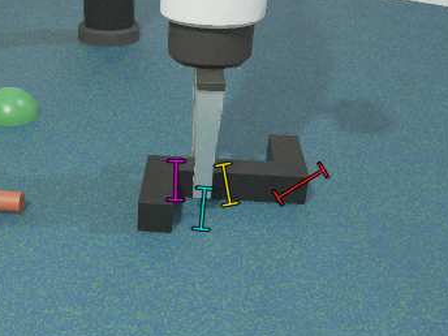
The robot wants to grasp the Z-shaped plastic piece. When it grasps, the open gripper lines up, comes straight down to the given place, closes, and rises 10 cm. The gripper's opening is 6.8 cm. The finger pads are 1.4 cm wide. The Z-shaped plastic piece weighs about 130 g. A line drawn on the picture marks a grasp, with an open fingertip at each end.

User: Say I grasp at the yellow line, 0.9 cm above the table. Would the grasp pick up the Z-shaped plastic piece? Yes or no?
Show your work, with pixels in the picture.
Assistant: Open fingertips: (230, 204) and (223, 164)
Way in: clear.
The fingers overlap it by 1.5 cm from their tips.
Width at the pads: 2.5 cm
Once gripped, the pads press on it head-on.
Weight: about 130 g
Center of mass: (224, 179), 0.2 cm horizontally from the middle of where it's gripped
The pads can hold that.
Answer: Yes
